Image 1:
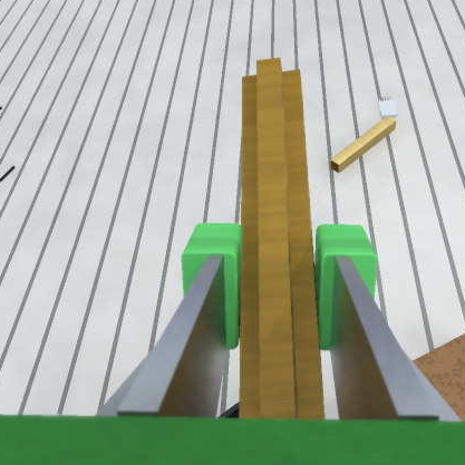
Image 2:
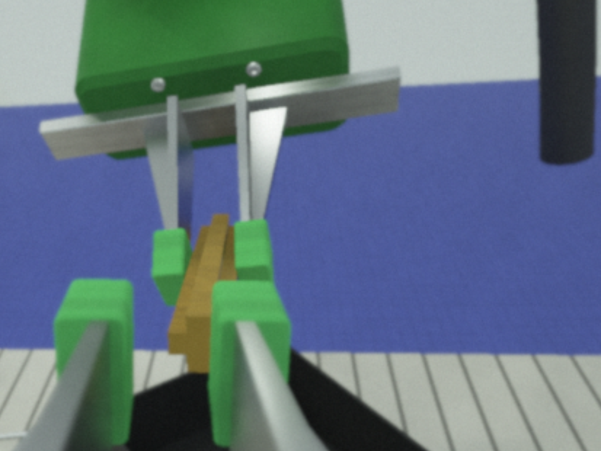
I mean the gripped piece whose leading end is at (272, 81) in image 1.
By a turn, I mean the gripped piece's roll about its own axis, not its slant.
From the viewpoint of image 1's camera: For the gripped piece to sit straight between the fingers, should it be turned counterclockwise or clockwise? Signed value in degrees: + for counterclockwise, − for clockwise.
-8
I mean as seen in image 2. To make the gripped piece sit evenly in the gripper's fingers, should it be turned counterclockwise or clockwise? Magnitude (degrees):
Counterclockwise, 8 degrees
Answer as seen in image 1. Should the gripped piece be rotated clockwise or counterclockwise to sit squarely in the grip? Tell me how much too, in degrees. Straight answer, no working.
Clockwise, 8 degrees
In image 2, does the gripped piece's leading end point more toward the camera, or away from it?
Toward
